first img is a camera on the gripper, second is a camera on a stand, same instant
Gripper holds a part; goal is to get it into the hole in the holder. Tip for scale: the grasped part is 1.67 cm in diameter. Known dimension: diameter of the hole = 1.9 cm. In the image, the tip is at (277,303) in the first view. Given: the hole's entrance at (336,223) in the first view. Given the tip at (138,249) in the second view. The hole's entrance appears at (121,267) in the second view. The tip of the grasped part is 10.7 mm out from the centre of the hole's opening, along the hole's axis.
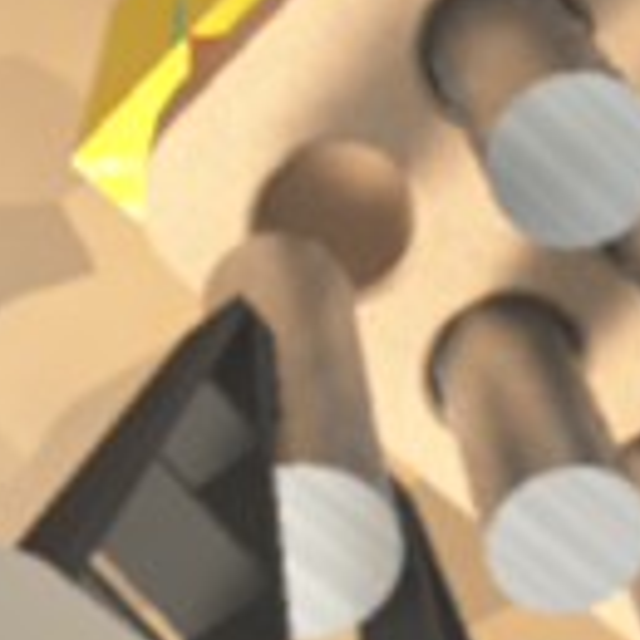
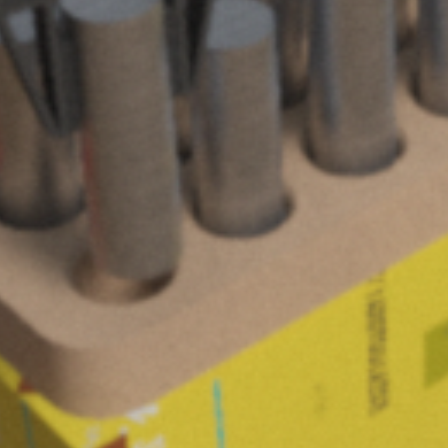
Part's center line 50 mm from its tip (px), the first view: (297,526)
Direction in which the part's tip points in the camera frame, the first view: [-0.05, -0.23, 0.97]
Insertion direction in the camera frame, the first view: [-0.05, -0.23, 0.97]
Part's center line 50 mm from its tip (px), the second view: (113,18)
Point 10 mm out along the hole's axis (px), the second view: (117,225)
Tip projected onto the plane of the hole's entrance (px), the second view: (142,294)
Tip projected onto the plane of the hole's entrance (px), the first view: (274,268)

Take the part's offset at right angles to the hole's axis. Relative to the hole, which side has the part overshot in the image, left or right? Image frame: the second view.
Right

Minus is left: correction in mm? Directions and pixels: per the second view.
-3.3 mm

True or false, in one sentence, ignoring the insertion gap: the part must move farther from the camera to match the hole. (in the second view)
True, it must move farther from the camera.

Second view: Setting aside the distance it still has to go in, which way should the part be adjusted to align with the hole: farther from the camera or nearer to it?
Farther

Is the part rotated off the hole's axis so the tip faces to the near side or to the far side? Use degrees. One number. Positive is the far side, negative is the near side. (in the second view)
0
